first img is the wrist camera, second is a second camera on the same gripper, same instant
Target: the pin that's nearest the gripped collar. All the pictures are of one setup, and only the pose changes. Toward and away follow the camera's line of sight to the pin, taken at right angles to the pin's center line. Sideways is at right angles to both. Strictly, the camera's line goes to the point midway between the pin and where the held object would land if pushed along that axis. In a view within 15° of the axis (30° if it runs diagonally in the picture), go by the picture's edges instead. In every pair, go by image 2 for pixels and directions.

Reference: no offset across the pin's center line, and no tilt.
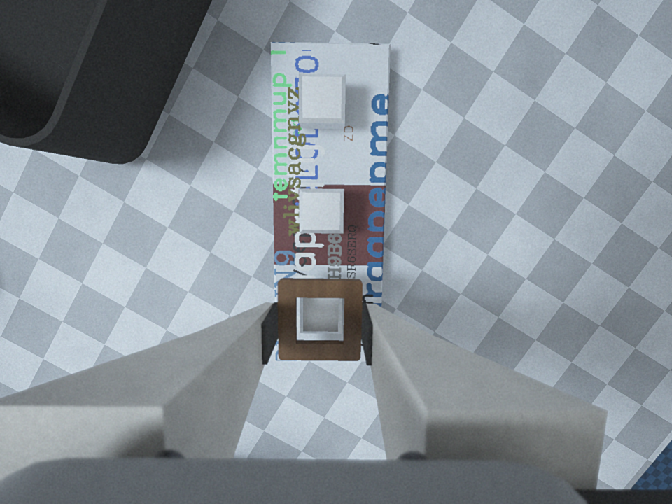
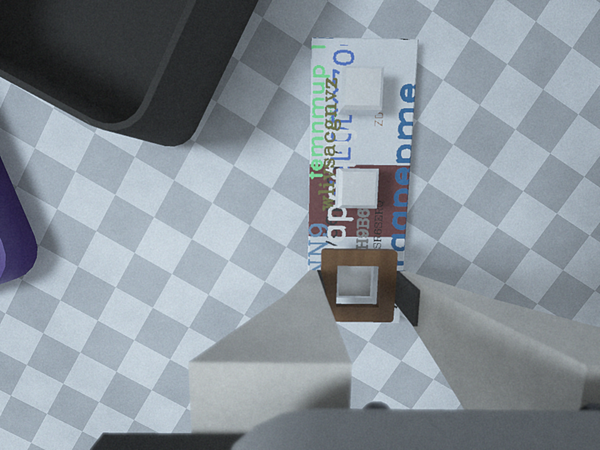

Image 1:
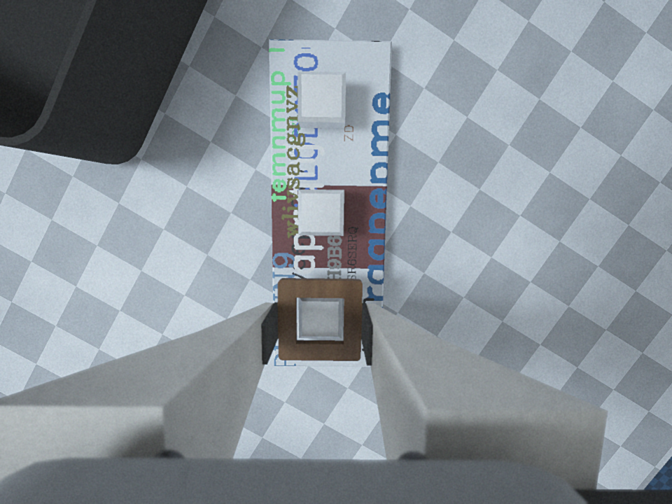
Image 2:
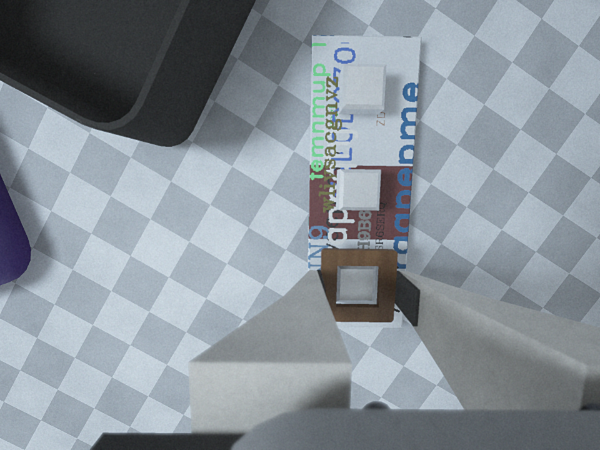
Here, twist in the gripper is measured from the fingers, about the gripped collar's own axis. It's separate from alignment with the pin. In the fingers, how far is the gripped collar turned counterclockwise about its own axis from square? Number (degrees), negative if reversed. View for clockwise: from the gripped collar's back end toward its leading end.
0
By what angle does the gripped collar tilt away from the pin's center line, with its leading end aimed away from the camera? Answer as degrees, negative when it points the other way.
0
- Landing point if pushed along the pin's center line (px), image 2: (356, 283)

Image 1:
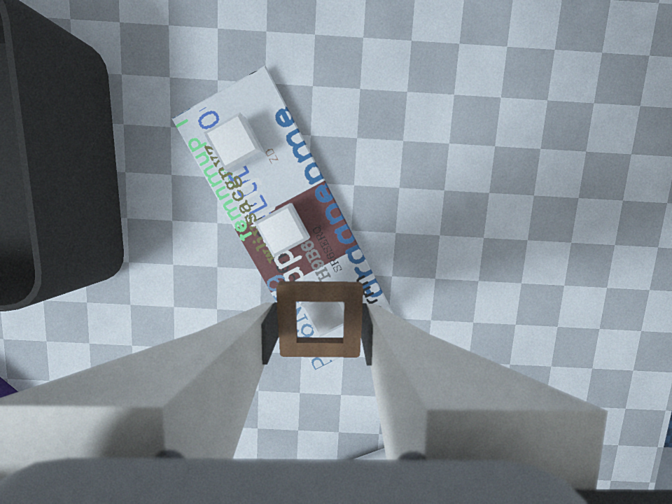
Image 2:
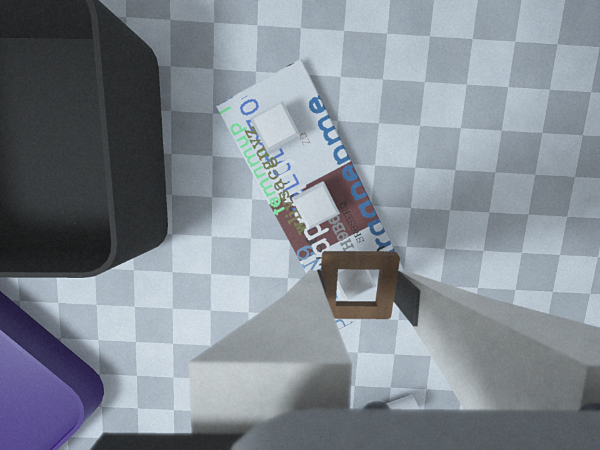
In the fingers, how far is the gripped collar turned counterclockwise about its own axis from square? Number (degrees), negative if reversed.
0
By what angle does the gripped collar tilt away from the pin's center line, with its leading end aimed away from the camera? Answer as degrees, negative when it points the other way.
-11
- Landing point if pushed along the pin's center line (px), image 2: (350, 272)

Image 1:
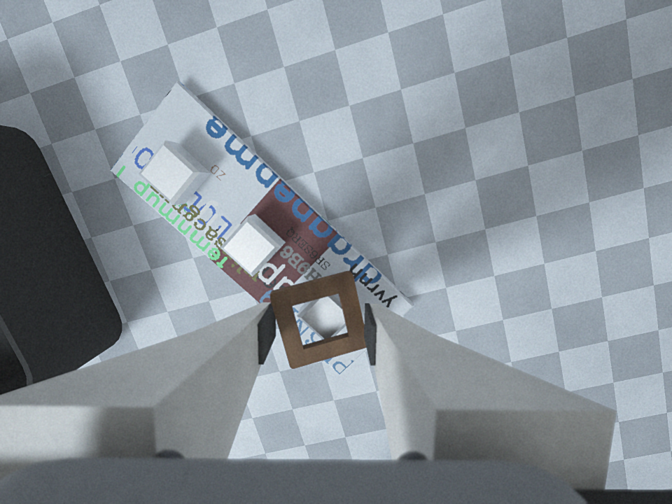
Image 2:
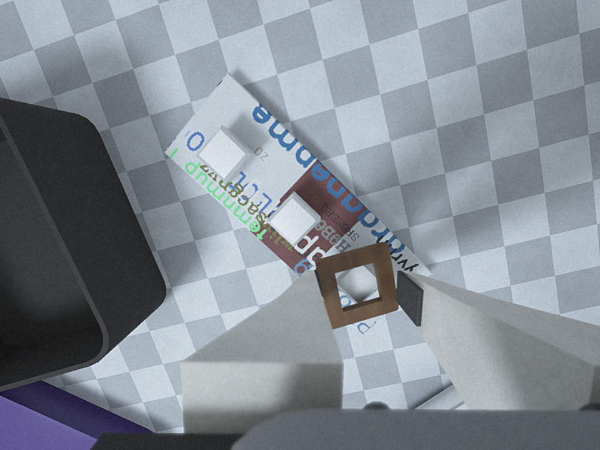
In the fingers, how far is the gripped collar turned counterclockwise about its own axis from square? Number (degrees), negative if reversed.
13
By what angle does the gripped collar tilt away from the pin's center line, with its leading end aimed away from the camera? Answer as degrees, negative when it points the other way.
-4
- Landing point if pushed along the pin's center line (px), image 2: (355, 280)

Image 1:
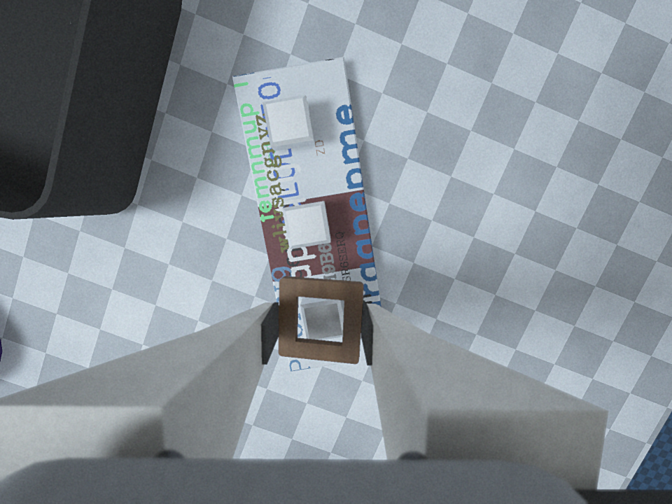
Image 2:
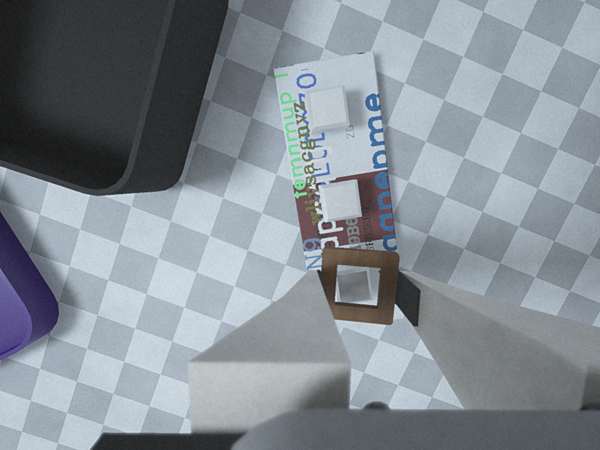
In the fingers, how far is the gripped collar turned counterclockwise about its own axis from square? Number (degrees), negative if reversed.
-2
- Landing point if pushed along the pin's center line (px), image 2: (352, 276)
